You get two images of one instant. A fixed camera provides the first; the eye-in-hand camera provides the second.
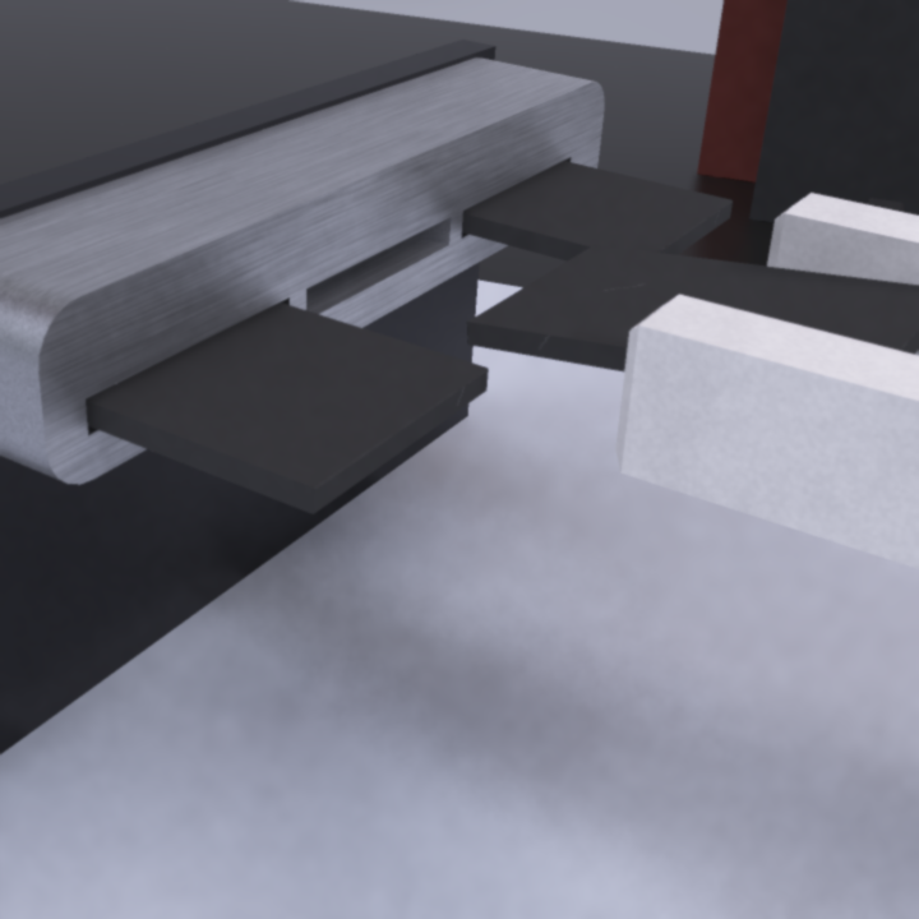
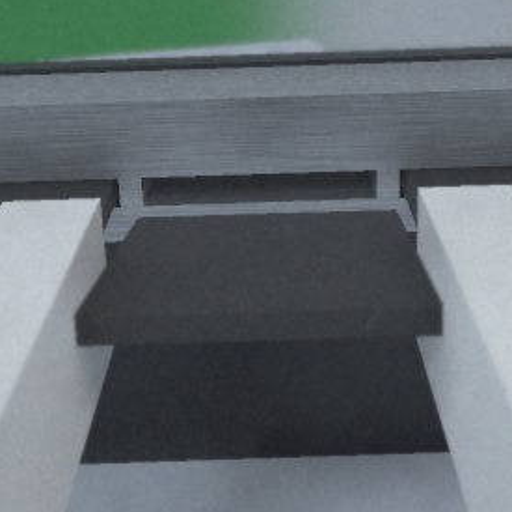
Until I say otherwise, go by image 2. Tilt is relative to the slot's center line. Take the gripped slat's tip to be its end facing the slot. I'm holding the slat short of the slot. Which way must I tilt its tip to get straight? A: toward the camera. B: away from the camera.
A
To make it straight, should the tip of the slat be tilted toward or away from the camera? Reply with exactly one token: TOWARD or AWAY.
TOWARD
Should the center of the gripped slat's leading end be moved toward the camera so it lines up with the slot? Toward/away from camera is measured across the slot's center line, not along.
no
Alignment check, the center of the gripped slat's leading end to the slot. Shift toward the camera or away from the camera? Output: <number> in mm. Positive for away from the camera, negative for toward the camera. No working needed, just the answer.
2.1
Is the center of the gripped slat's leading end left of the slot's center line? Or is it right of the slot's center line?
right
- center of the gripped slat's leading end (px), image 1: (534, 291)
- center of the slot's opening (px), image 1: (383, 265)
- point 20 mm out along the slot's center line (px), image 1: (501, 299)
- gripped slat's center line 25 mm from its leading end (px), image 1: (702, 316)
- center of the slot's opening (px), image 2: (259, 188)
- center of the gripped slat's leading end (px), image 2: (267, 224)
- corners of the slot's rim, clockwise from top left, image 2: (140, 177), (376, 170), (376, 198), (143, 206)
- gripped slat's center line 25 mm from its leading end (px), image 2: (263, 264)
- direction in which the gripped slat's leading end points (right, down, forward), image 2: [0.01, -0.26, 0.97]
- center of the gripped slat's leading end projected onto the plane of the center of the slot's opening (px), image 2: (267, 175)
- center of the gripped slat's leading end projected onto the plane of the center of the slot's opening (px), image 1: (388, 250)
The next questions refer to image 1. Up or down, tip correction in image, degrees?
Up 6.6°
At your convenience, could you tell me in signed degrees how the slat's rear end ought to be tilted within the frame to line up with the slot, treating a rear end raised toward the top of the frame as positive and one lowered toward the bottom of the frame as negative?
-6.6°
